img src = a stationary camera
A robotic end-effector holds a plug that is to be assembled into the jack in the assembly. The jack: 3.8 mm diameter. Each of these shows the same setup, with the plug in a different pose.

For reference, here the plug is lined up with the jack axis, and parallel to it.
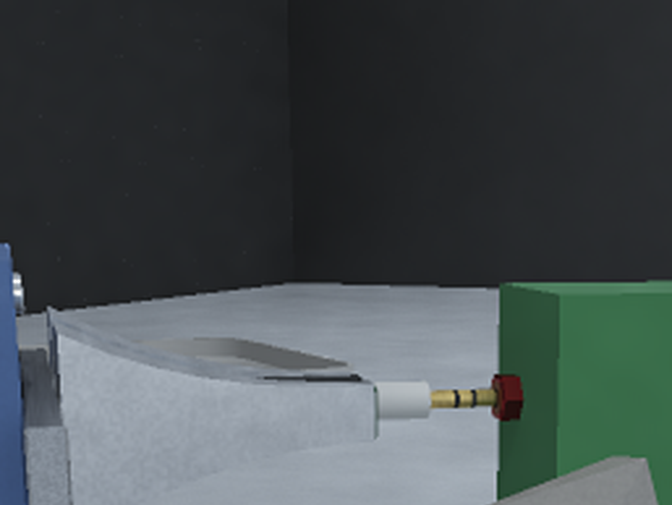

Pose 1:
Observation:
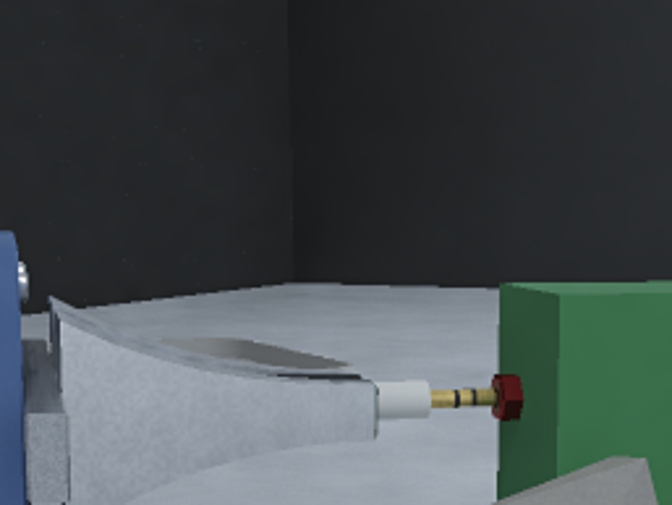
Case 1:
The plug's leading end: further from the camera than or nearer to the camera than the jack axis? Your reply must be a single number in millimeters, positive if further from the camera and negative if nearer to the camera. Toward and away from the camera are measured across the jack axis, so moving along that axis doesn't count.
-0.1
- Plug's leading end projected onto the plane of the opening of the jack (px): [496, 397]

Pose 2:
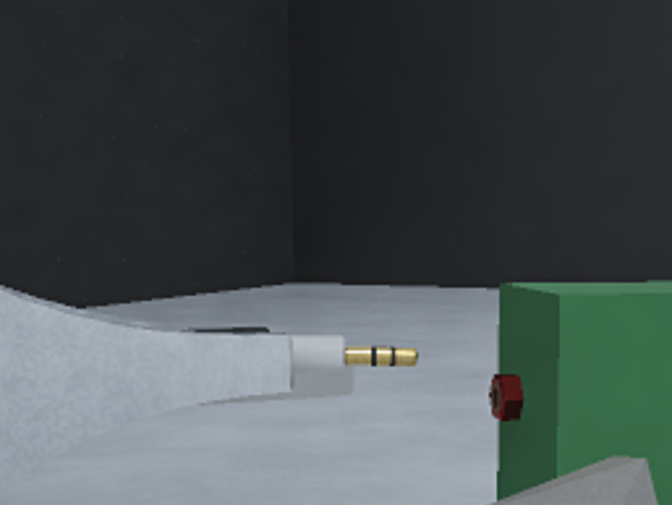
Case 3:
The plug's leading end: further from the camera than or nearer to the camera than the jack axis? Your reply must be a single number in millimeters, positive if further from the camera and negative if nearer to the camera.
-0.9
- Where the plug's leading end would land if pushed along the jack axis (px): [496, 355]

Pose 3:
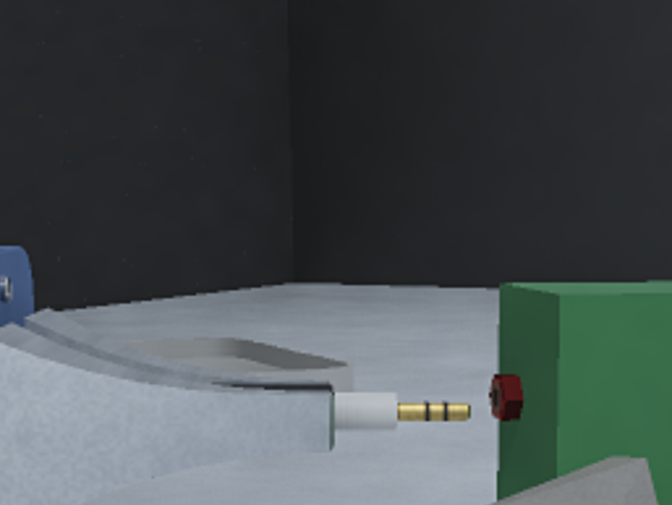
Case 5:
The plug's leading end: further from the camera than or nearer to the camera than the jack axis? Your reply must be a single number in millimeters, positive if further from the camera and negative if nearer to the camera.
-6.1
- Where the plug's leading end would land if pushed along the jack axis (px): [506, 410]

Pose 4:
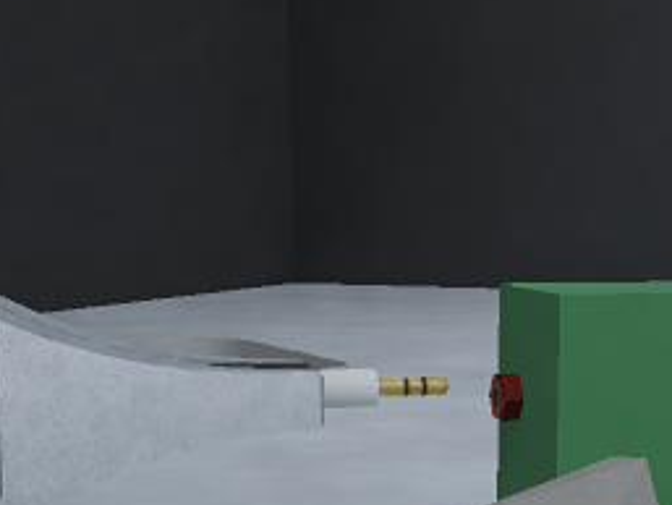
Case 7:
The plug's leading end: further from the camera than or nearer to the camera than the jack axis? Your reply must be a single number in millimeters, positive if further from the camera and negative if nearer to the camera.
1.0
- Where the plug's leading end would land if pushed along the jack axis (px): [493, 384]

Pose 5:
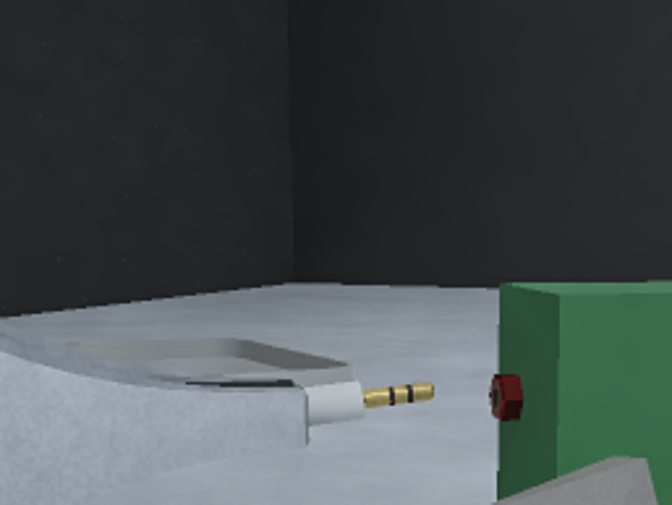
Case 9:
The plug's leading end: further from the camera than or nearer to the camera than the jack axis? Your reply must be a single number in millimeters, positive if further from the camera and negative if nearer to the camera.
-3.4
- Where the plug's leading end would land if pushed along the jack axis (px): [501, 388]

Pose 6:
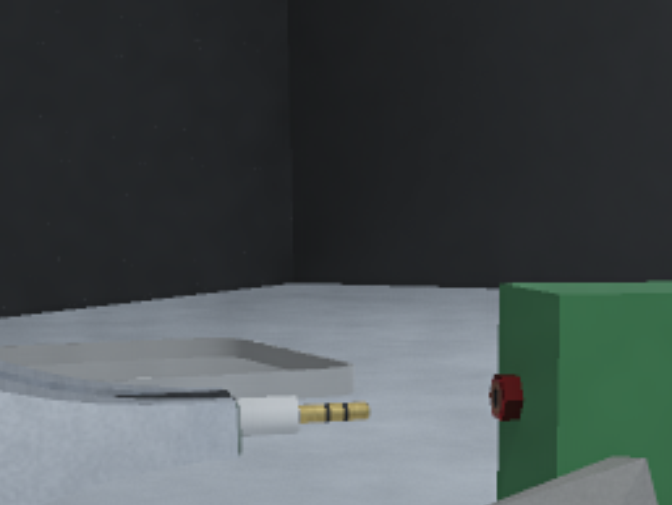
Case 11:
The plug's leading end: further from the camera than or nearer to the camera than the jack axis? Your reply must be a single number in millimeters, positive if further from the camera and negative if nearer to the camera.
2.8
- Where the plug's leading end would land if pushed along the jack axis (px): [491, 406]

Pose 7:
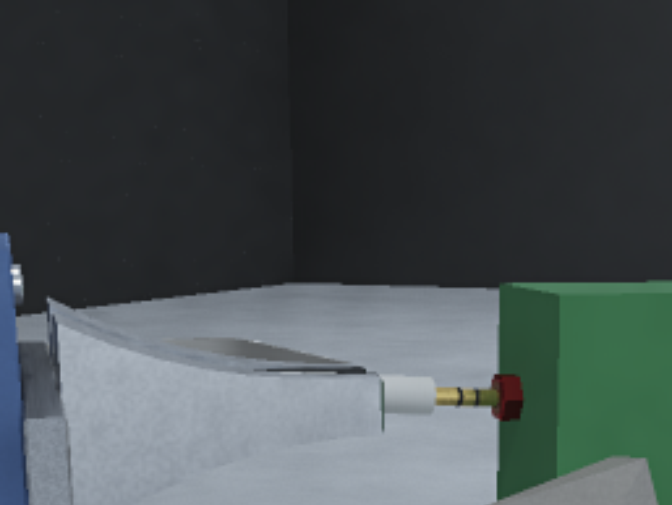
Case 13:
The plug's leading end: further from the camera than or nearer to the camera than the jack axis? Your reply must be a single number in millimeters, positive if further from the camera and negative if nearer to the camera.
-1.5
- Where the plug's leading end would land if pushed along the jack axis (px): [498, 398]
